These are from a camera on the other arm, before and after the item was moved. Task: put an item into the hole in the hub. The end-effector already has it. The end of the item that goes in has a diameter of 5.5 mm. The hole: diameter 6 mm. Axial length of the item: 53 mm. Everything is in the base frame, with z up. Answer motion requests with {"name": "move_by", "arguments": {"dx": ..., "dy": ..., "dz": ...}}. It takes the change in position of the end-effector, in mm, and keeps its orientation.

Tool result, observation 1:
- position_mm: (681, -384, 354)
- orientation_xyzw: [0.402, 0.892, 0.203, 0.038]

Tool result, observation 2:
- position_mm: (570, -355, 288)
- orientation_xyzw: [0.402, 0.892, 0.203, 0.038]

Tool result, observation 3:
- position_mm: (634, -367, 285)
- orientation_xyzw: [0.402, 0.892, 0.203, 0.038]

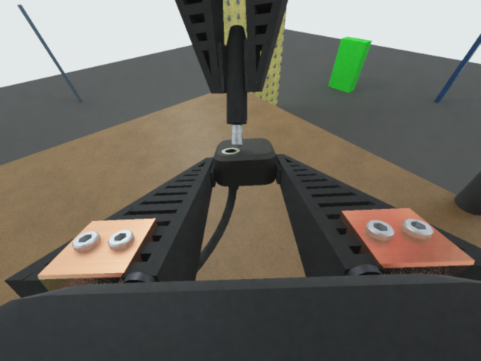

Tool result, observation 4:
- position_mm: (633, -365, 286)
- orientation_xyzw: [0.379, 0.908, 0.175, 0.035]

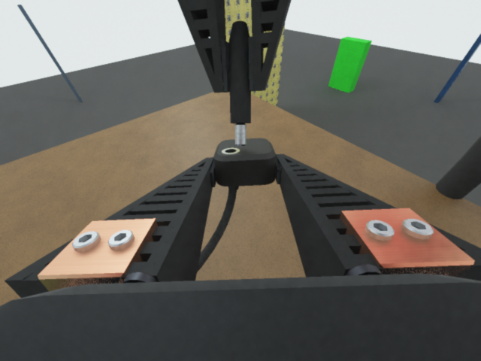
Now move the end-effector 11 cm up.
{"name": "move_by", "arguments": {"dx": 0, "dy": 0, "dz": 110}}
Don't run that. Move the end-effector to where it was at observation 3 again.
{"name": "move_by", "arguments": {"dx": 1, "dy": -2, "dz": -1}}
